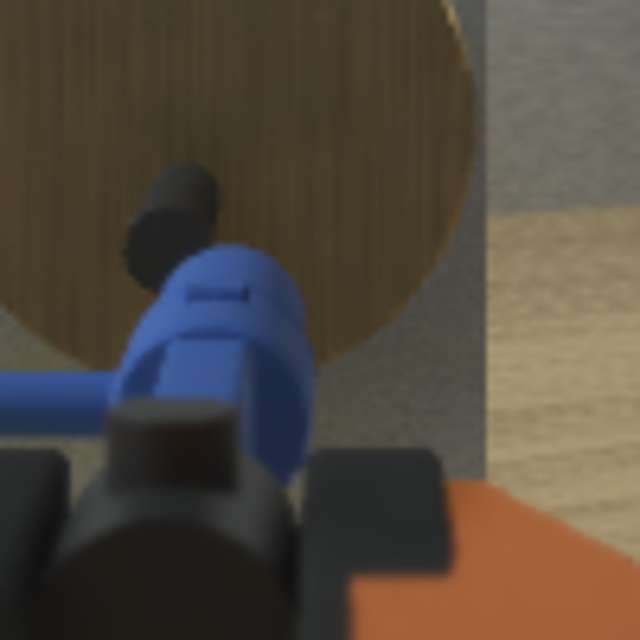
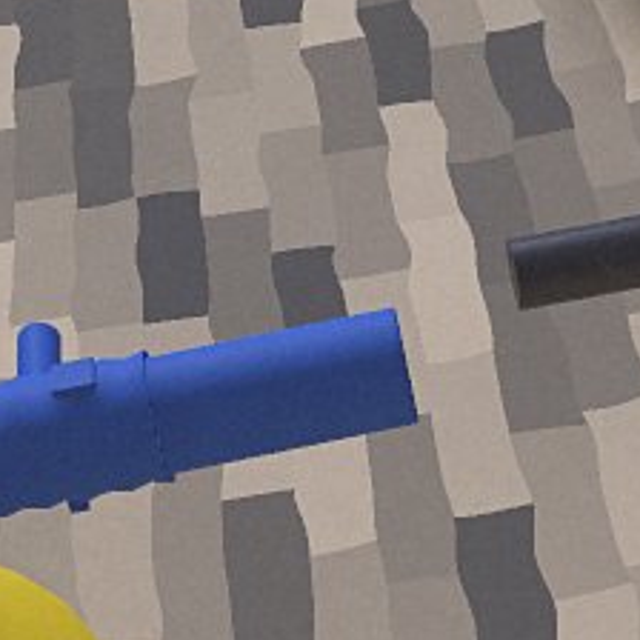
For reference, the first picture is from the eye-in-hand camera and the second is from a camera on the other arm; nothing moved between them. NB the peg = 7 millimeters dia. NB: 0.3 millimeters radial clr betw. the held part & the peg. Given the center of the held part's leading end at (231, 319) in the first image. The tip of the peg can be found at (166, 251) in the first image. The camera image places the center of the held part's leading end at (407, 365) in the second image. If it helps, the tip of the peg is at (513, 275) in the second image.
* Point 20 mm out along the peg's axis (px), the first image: (156, 278)
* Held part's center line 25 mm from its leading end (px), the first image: (219, 375)
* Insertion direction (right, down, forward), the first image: [-0.02, -0.08, 1.00]
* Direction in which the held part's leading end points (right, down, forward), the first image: [0.00, -0.11, 0.99]
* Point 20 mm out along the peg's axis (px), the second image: (310, 314)
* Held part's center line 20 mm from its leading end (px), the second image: (203, 407)
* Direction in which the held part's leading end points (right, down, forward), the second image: [0.98, -0.21, 0.04]
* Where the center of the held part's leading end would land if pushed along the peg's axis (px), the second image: (527, 341)
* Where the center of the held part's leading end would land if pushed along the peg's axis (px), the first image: (233, 301)
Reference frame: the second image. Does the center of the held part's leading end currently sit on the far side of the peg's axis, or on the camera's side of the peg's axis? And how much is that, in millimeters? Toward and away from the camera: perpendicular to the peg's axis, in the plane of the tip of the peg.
1.7 mm to the camera's side
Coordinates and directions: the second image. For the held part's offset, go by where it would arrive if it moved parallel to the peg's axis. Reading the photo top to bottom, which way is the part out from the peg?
Toward the bottom
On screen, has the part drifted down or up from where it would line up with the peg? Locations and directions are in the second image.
Down
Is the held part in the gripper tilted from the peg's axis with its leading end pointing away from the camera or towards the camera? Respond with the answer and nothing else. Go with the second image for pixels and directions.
Towards
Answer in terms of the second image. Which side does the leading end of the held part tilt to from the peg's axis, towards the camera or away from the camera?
Towards
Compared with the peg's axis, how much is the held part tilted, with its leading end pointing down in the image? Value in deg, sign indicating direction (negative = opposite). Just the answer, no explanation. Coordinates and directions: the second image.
-1
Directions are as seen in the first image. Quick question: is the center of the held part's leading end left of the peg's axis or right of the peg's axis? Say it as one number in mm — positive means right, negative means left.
+5.4
